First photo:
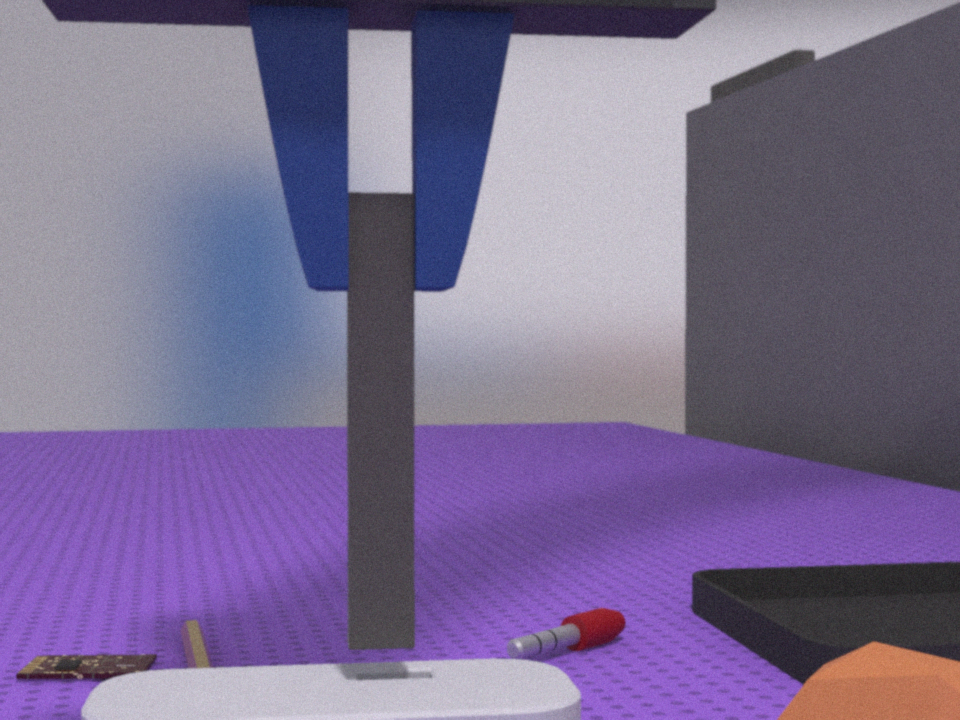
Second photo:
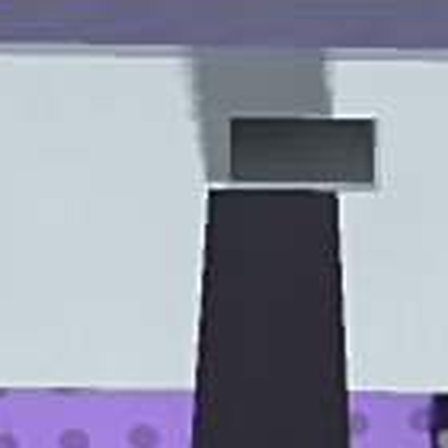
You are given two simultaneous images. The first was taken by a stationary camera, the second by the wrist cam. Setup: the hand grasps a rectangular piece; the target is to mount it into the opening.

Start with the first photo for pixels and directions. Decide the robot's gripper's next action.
Shift the rectangular piece 2 mm right and 3 mm farther from the camera. Then slide it straight in.

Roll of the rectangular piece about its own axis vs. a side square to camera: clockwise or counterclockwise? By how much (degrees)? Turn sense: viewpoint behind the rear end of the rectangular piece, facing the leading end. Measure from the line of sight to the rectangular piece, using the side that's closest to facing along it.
4 degrees counterclockwise
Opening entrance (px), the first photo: (395, 673)
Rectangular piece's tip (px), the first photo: (381, 646)
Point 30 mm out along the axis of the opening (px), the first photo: (394, 501)
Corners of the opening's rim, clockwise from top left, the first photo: (357, 670), (429, 668), (433, 677), (359, 679)
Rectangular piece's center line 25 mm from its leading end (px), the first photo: (380, 500)
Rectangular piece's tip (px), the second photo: (272, 212)
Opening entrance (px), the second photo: (303, 153)
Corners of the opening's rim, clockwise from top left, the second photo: (230, 119), (376, 121), (373, 186), (230, 184)
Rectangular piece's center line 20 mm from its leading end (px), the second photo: (271, 326)
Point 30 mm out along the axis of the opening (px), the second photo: (306, 321)
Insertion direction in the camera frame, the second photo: [-0.02, -0.61, 0.79]
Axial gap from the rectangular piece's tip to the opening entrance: 6 mm
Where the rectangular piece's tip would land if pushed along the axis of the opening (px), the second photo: (273, 184)
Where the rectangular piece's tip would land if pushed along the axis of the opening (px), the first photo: (381, 678)

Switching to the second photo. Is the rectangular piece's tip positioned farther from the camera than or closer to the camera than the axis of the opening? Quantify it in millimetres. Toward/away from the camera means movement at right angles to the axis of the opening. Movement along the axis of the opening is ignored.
3 mm farther

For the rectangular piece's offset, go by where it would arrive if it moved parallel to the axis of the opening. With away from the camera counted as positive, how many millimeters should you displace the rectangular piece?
-3 mm
